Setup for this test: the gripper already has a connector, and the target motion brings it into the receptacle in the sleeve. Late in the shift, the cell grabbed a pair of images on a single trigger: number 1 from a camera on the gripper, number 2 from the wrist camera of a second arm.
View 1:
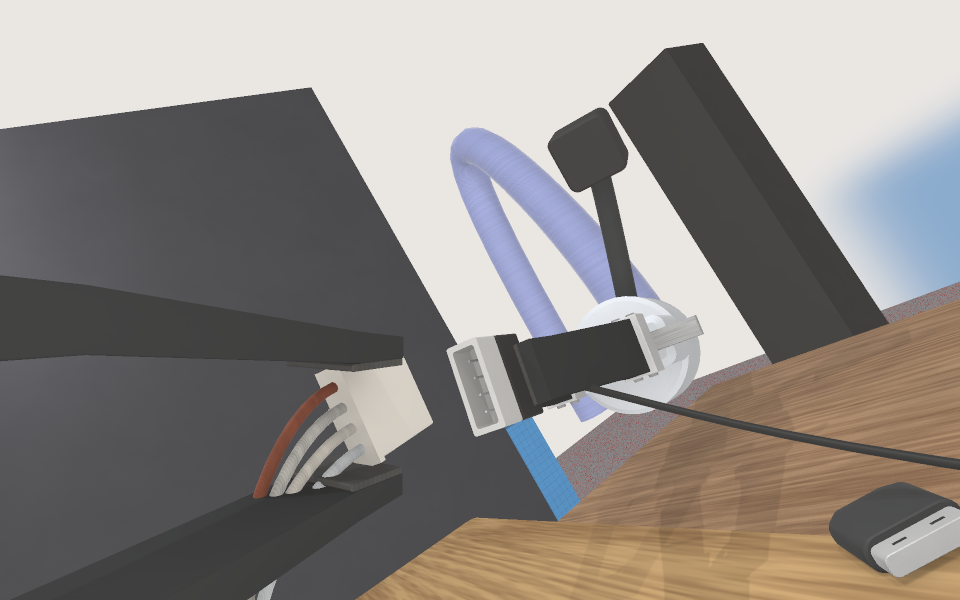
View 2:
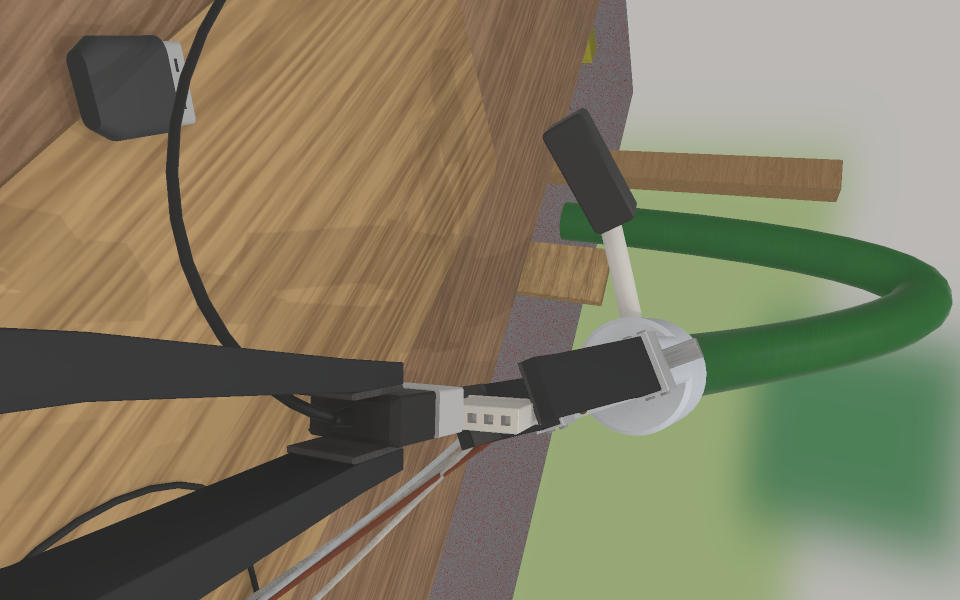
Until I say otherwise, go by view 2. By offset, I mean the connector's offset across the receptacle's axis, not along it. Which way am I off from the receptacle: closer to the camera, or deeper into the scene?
Closer to the camera.

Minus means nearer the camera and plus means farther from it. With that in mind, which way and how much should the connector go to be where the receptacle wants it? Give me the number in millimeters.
+3.8 mm

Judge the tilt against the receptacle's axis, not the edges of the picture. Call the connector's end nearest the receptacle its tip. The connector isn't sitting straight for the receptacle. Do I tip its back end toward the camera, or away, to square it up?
Toward

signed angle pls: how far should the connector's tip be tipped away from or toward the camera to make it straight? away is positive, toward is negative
+11°

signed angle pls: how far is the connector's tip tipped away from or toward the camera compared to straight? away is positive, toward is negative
-11°

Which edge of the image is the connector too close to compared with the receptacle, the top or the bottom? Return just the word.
bottom

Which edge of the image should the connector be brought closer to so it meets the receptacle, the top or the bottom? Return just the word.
top

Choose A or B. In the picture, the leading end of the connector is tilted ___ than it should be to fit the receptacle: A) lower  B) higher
A
